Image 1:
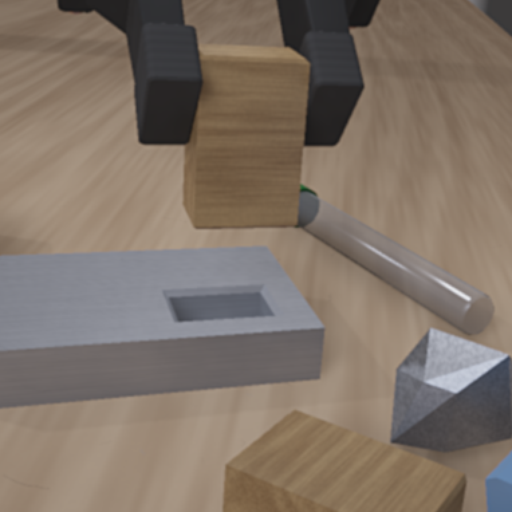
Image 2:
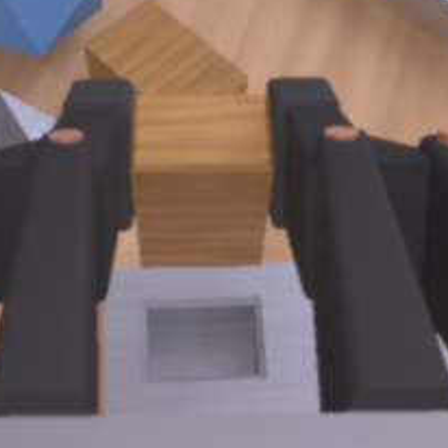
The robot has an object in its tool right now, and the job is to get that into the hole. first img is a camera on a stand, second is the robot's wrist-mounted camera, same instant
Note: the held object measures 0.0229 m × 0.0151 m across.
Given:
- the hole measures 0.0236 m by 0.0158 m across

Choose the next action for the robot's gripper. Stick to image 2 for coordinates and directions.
Shift the object 0.001 m right and 0.012 m closer to the camera. Then push it straight in.

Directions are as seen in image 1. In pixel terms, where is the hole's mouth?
(222, 302)

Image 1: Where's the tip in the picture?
(238, 217)

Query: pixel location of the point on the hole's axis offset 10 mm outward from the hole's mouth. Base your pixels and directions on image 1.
(224, 264)

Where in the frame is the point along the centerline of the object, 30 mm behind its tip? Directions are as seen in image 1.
(246, 85)

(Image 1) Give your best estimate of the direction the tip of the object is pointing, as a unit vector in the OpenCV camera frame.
[-0.09, 0.94, 0.34]

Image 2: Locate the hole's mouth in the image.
(201, 338)

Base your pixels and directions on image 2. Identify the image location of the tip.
(200, 234)

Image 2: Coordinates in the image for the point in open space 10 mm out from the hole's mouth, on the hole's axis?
(202, 320)

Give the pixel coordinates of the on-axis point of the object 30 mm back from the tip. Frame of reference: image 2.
(201, 153)

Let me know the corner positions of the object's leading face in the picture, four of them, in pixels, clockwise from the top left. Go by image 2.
(146, 204), (253, 203), (256, 264), (145, 265)

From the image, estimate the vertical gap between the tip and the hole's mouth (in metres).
0.026 m

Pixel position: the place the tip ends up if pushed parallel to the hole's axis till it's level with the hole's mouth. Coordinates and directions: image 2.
(200, 288)

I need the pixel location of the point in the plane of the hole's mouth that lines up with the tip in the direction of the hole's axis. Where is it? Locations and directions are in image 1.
(232, 323)
